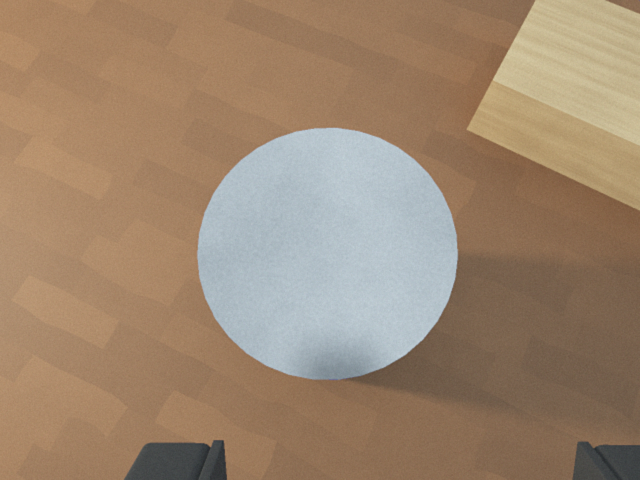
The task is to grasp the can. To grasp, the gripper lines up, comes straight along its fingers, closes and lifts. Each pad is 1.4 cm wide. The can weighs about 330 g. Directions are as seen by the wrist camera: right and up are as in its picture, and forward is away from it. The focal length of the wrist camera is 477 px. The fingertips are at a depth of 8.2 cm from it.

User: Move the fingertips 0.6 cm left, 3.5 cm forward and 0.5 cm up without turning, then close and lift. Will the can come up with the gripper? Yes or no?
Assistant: No

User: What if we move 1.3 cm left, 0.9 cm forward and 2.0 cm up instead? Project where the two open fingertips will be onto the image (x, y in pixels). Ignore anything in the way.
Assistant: (170, 346) and (477, 345)

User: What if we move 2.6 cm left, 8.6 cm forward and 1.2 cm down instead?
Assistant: (200, 388) and (367, 388)

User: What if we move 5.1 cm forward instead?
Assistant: (262, 384) and (474, 384)

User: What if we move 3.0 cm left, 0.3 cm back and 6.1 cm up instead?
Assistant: (48, 120) and (400, 113)

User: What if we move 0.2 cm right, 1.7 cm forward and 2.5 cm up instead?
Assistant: (252, 314) and (538, 312)

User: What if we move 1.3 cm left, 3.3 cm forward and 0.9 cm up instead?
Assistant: (200, 369) and (443, 369)

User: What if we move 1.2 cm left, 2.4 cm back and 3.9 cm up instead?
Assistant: (94, 251) and (576, 247)
